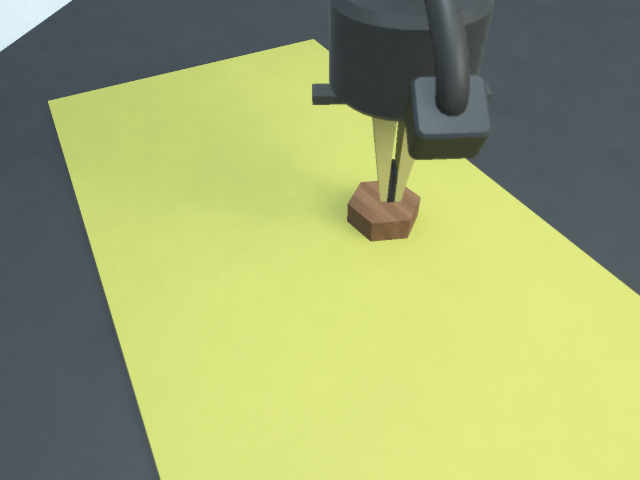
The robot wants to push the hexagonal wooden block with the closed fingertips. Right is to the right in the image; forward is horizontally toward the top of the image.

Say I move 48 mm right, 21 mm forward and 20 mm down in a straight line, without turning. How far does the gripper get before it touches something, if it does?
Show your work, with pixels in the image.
Path of the gripper's tip: (389, 195) to (448, 197)
Height above the table: 43 mm to 23 mm
Nothing is in the way.
Answer: All the way
